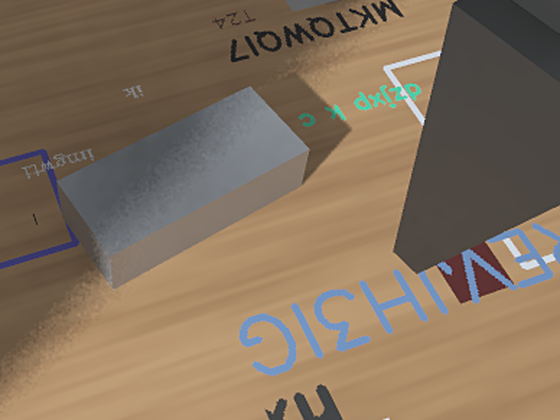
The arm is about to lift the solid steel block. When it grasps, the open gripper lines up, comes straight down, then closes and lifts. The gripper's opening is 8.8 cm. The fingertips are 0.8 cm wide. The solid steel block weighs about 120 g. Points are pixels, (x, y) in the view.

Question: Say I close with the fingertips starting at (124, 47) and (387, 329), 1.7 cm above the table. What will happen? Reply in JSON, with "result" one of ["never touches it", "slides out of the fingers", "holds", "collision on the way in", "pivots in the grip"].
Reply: {"result": "never touches it"}
